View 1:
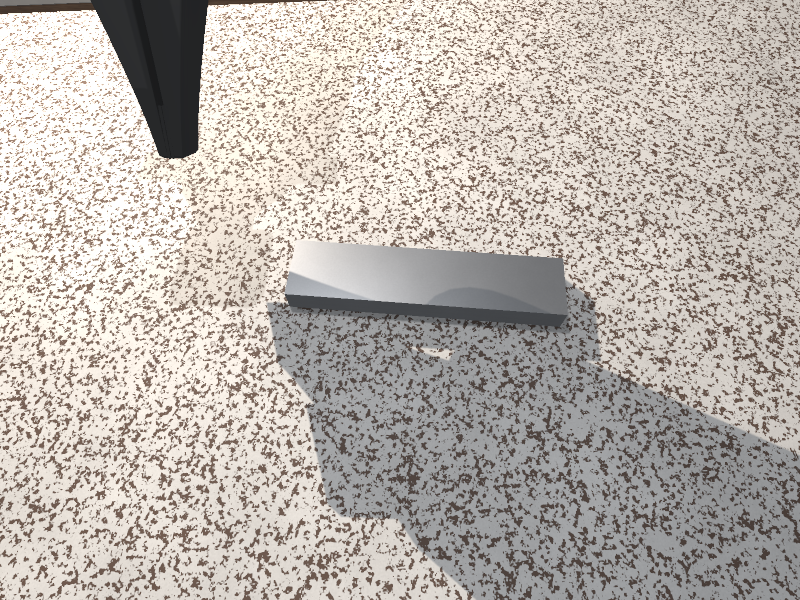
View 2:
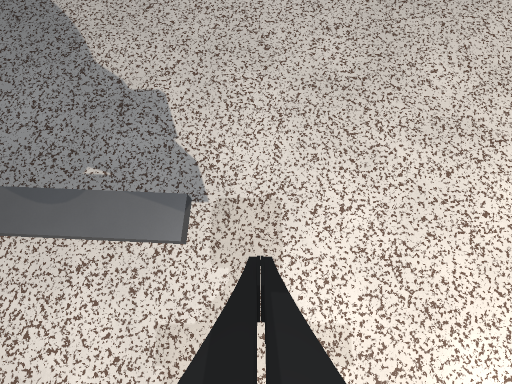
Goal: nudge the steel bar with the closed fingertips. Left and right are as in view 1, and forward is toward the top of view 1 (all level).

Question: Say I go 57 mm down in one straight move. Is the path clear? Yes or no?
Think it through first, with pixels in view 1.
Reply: Path of the gripper's tip: (180, 155) to (221, 229)
Height above the table: 49 mm to -8 mm
After 45 mm, a finger hits the table at (221, 211).
Answer: No
